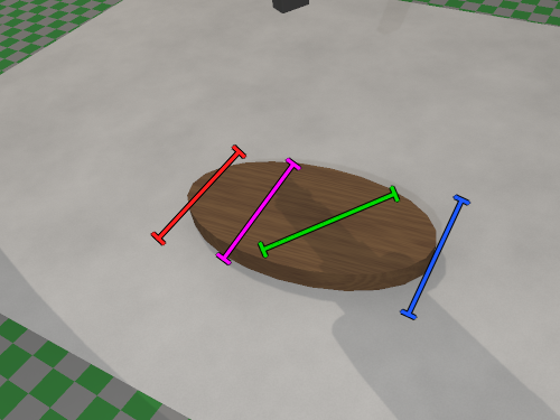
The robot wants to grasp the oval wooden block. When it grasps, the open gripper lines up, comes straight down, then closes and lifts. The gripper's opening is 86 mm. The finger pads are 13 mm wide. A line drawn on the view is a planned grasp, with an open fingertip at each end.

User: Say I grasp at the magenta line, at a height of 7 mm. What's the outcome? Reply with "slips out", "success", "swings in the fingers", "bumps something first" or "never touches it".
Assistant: success
